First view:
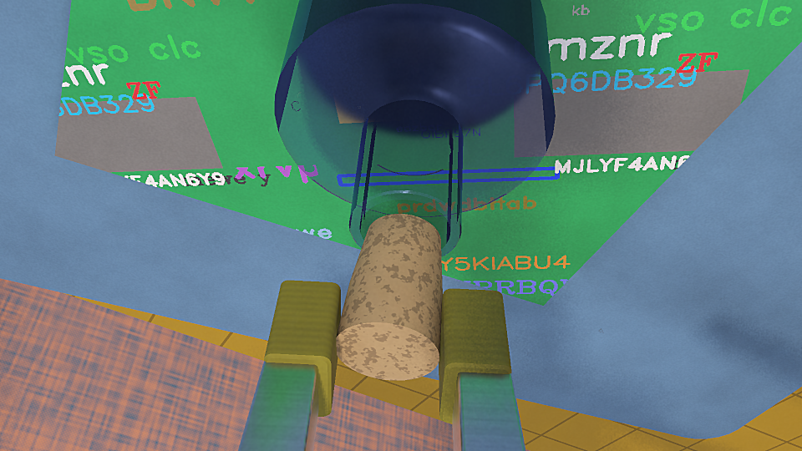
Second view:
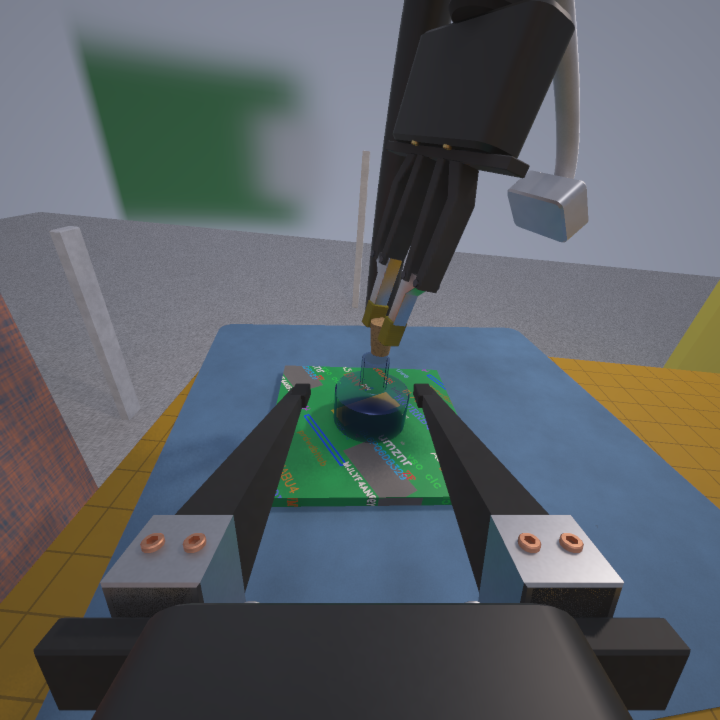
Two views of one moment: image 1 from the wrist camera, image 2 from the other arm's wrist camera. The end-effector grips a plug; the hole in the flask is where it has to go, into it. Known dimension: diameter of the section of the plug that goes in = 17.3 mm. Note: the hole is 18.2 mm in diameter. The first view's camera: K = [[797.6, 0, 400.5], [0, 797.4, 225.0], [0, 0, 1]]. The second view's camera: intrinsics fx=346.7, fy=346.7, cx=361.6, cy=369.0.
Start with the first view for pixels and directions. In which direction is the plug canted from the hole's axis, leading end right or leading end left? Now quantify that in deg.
right, 3.1°
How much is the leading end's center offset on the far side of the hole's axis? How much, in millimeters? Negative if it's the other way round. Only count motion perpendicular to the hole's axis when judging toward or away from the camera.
-3
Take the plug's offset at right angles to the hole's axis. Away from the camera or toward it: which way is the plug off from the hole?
toward
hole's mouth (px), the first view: (404, 230)
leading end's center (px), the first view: (403, 238)
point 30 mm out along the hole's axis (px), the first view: (394, 360)
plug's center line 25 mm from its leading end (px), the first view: (387, 348)
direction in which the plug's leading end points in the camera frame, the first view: [0.12, -0.75, 0.65]
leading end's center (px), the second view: (380, 352)
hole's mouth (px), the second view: (376, 358)
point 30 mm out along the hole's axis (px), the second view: (380, 323)
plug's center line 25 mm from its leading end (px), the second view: (382, 323)
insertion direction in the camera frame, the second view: [-0.08, 0.84, 0.54]
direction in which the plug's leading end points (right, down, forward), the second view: [-0.05, 0.87, 0.50]
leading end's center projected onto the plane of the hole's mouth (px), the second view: (379, 357)
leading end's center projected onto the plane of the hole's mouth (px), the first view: (405, 220)
